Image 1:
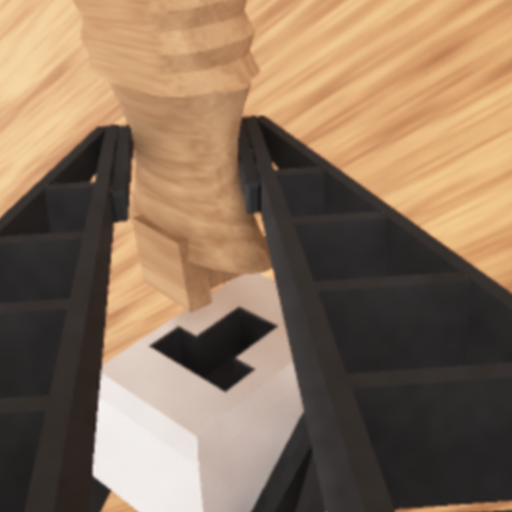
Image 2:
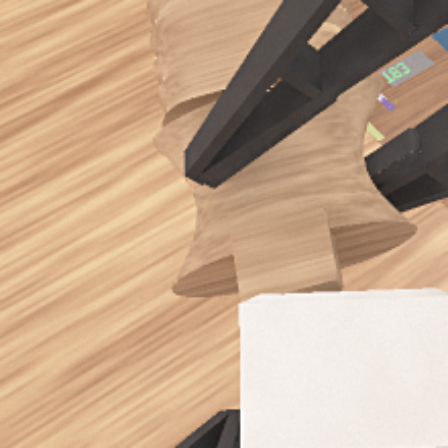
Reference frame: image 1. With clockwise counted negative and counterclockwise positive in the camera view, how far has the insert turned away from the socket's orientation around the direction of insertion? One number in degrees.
-11°
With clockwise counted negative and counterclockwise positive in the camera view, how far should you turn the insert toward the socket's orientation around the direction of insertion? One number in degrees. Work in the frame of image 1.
+11°
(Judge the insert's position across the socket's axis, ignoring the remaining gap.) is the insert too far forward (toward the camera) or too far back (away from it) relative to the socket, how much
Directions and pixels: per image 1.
too far back, 6.0 mm
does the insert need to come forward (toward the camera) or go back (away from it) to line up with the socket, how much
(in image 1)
forward, 6.0 mm
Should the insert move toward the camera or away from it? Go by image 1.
toward
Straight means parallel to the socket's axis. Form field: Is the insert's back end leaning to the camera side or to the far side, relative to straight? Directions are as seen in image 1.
The back end leans 7° to the far side.
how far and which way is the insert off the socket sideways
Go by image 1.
2.1 mm left
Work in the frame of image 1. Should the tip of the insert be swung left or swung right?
It should be swung left.
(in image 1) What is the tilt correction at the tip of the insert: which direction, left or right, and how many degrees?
Left, 4°
